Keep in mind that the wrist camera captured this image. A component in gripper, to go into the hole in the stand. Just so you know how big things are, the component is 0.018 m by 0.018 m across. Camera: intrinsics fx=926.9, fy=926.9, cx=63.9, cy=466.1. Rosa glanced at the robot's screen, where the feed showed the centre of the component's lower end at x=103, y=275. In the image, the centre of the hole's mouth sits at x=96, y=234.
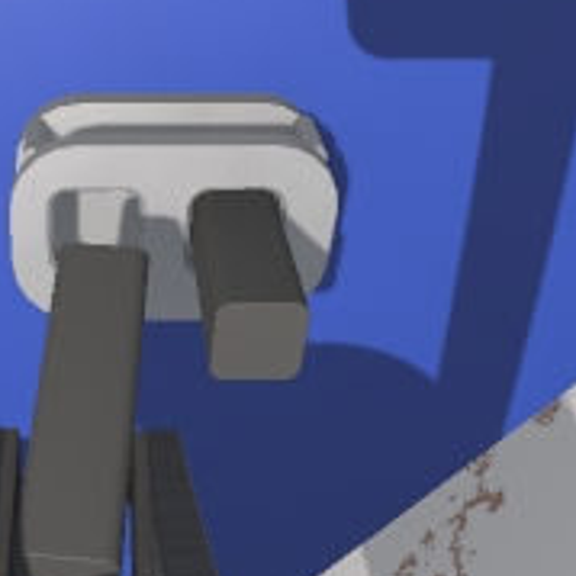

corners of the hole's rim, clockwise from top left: x=51, y=193, x=141, y=193, x=137, y=272, x=53, y=272
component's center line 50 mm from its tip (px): x=77, y=489
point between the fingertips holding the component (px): x=76, y=457
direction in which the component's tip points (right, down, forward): [0.11, -0.86, 0.50]
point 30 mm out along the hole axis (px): x=96, y=304
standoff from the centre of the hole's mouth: 27.8 mm
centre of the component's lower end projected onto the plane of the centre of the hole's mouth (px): x=102, y=211
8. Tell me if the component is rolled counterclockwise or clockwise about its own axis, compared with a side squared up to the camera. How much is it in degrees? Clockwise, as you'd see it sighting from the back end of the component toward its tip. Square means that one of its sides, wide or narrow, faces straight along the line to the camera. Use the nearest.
counterclockwise, 3°
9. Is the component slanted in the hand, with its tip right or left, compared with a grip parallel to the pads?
right
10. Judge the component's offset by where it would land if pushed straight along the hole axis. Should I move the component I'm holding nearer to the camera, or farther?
I should move it farther.
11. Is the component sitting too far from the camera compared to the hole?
No
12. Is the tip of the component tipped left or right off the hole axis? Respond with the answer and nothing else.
right
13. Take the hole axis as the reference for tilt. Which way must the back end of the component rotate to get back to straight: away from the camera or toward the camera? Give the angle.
Toward the camera, 17°
